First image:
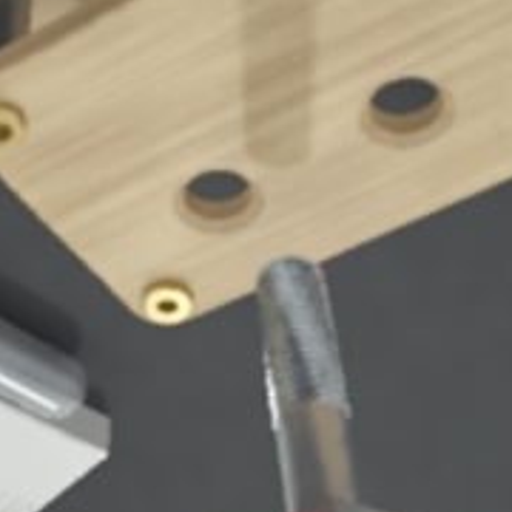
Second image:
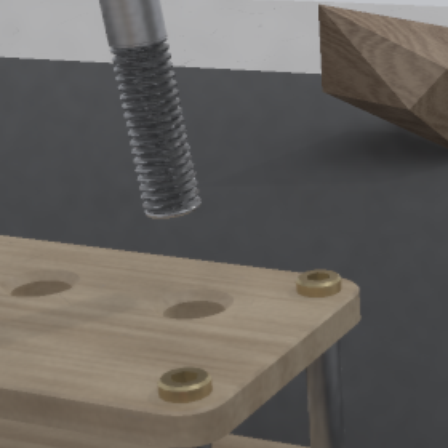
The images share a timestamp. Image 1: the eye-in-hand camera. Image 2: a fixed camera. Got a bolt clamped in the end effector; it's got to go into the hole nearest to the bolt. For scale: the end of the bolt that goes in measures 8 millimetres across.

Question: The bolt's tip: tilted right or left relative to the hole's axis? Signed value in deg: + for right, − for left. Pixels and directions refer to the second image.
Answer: 6

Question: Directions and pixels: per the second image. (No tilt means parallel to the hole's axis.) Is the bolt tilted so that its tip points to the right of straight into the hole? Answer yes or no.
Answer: yes

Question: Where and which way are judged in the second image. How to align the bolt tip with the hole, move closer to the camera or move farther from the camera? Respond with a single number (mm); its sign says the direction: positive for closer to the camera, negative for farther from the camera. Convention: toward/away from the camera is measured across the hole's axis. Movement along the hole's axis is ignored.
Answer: 8.1

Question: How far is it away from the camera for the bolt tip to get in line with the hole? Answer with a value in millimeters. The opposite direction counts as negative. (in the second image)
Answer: -8.1
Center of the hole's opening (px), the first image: (218, 202)
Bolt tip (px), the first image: (289, 279)
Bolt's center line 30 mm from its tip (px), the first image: (319, 467)
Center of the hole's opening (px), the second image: (193, 303)
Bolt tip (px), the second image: (173, 209)
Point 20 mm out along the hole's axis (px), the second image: (180, 162)
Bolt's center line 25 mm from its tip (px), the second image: (136, 32)
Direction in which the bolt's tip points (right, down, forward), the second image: [0.12, 0.93, 0.34]
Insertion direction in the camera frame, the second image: [0.01, 0.94, 0.33]
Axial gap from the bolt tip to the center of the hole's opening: 11.1 mm
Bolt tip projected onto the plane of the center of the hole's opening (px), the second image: (180, 284)
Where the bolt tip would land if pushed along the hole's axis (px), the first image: (285, 213)
